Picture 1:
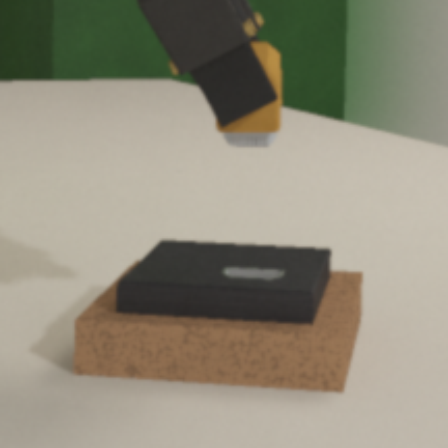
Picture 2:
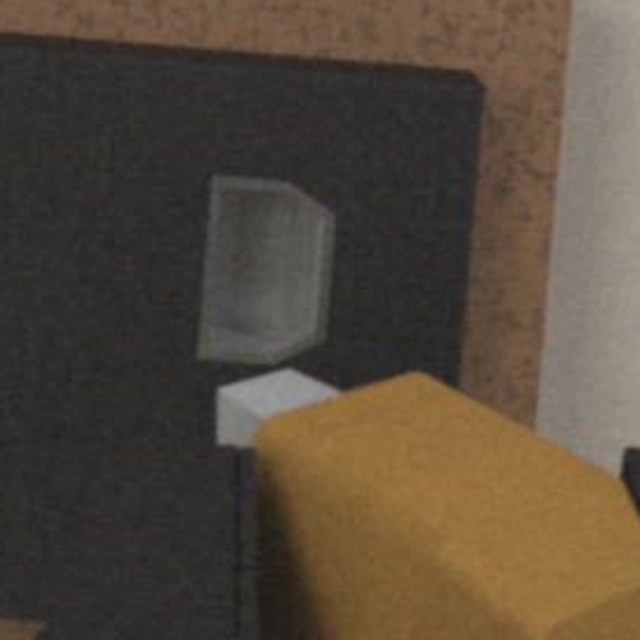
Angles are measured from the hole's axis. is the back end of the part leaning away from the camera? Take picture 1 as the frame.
no
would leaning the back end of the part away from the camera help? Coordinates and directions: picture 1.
yes
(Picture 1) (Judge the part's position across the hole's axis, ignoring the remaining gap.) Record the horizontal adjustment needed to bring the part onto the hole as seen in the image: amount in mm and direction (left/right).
1.9 mm right
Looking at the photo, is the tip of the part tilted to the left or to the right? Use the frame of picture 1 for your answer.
To the right.
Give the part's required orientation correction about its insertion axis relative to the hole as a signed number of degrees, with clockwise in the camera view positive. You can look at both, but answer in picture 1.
5°
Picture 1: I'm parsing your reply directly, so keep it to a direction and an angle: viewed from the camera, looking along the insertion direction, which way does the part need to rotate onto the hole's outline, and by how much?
clockwise 5°
